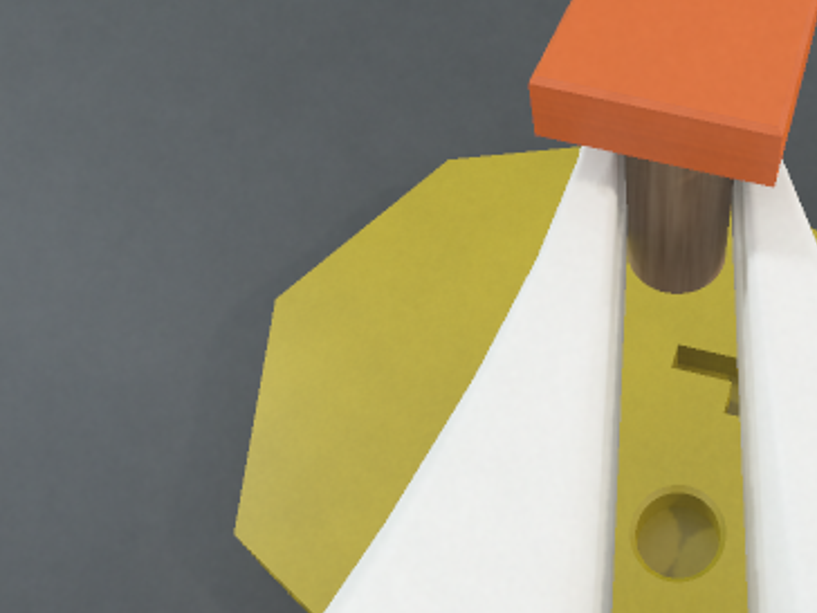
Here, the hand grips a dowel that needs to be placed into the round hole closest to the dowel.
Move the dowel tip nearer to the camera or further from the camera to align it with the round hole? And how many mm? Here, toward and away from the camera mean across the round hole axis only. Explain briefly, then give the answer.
Tip at (676, 257), round hole at (677, 532)
Gap along the axis ≈ 67.7 mm
Pushed straight in, it lands at (677, 509)
Its miss has a component of 23.0 px further from the camera
Scale that way ≈ 6.32 px/mm
Offset = 23.0 / 6.32 = 3.6 mm
So: nearer, 3.6 mm
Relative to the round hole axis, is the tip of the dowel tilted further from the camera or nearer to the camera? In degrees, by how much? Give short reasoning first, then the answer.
If it were straight, the dowel would be seen about 36° from end-on
It's seen about 34° from end-on
Its tail end leans 36 - 34 = 2° nearer to the camera, so its tip points further from the camera
So: further, 2°
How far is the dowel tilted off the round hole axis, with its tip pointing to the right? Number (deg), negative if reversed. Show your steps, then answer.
Tip at (676, 257)
30 mm back along its center line: (684, 55)
If it were straight, that would be at (675, 48)
The difference has a component of 9.1 px to the right
At about 11.79 px/mm, that's 9.1 / 11.79 = 0.8 mm
Its tail end leans asin(0.8 / 30) = 2° that way, so its tip points to the left
So: -2
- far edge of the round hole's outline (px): (677, 490)
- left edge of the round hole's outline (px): (635, 532)
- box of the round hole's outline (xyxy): [635, 490, 720, 575]
